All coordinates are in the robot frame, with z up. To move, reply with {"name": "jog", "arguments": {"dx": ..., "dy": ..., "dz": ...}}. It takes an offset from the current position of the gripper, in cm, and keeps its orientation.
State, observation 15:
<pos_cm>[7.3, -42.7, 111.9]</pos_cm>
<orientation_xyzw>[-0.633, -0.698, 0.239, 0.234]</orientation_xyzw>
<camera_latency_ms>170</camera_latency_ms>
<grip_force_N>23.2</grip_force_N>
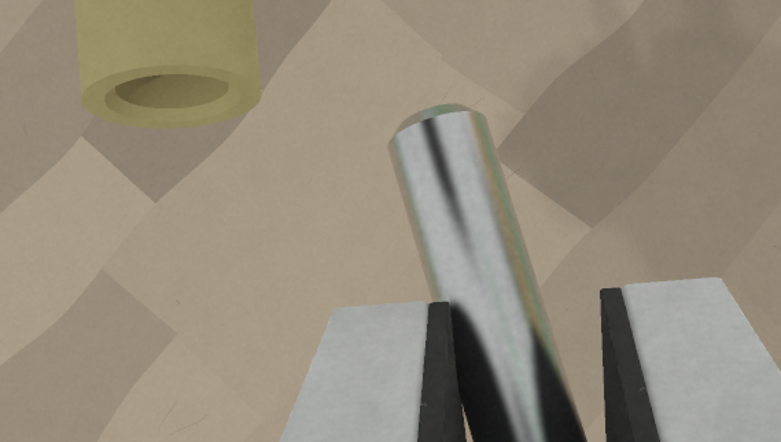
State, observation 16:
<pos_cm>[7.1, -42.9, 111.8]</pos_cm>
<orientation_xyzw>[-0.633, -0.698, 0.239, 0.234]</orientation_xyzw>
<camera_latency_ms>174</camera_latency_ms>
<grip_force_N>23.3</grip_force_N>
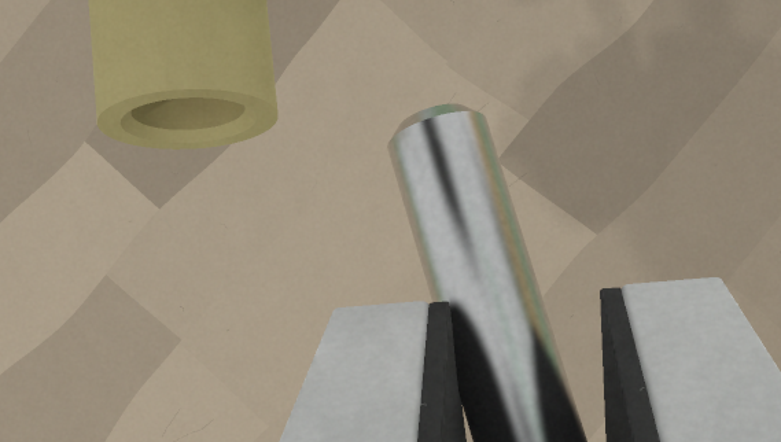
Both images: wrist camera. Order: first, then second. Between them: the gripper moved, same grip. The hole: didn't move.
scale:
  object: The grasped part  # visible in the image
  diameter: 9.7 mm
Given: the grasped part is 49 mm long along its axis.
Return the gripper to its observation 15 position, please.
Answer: {"name": "jog", "arguments": {"dx": 0.2, "dy": 0.2, "dz": 0.1}}
